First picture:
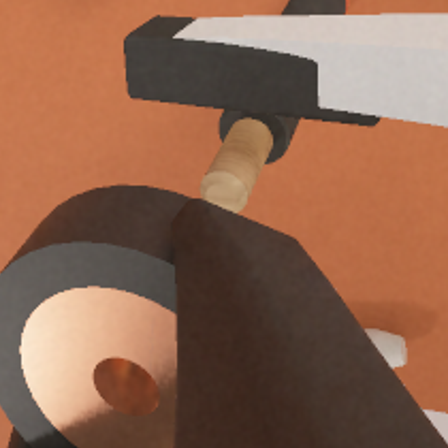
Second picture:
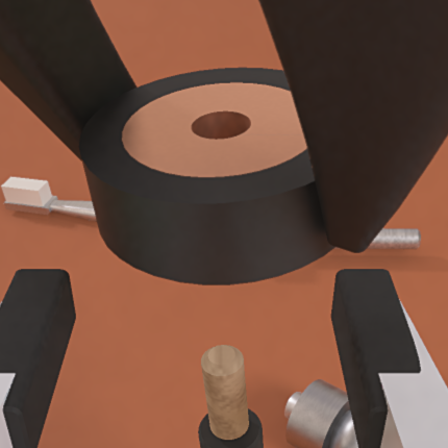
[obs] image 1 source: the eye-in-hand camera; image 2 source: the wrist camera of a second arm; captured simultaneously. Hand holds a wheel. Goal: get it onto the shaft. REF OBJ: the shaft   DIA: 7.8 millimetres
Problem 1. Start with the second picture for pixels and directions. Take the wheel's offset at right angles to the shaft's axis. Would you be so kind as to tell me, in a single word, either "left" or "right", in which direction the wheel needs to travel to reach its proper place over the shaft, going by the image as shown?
left
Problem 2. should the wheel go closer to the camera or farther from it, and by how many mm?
farther from the camera, 2.0 mm
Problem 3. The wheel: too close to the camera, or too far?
Too close
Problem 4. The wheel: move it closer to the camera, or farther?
Farther
